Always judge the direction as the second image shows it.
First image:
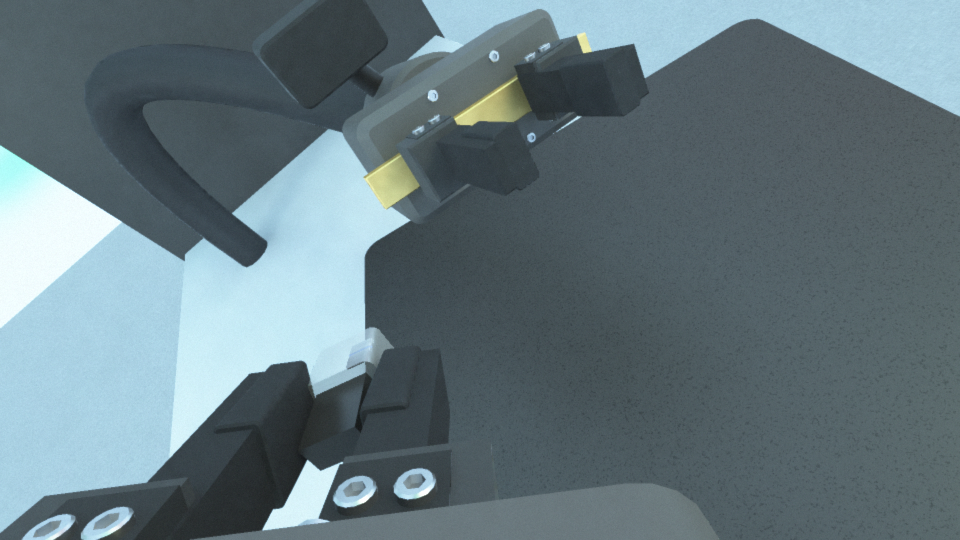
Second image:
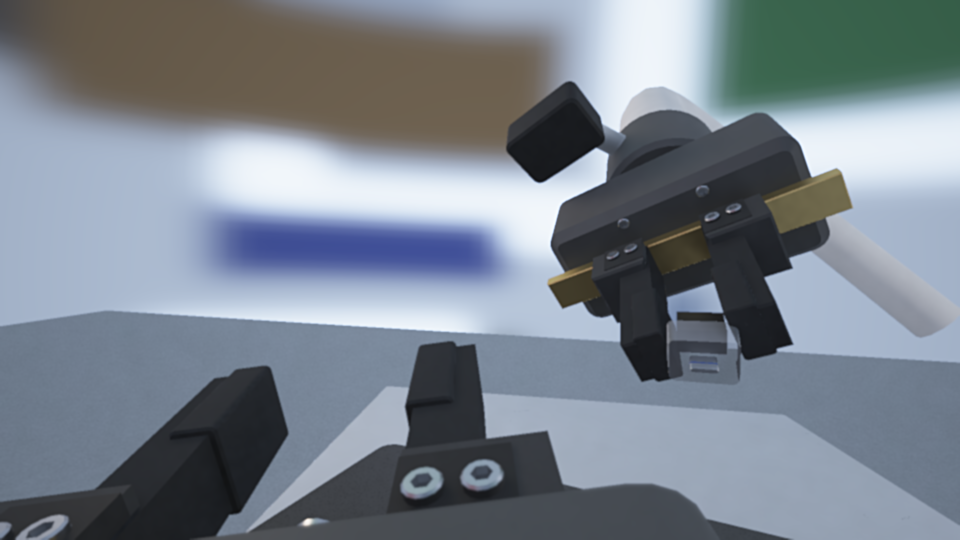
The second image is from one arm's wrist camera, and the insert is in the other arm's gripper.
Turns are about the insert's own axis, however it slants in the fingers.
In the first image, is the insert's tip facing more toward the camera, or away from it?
Away
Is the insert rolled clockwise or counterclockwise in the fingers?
Clockwise
